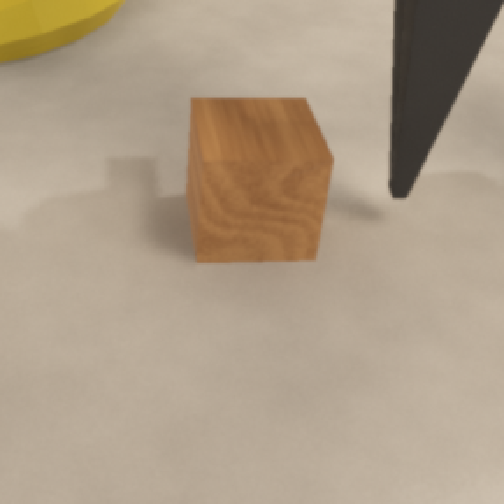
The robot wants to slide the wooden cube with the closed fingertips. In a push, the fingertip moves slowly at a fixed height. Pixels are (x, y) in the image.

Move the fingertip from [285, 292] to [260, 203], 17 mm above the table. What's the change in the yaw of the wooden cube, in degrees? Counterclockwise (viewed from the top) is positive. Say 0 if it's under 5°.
0
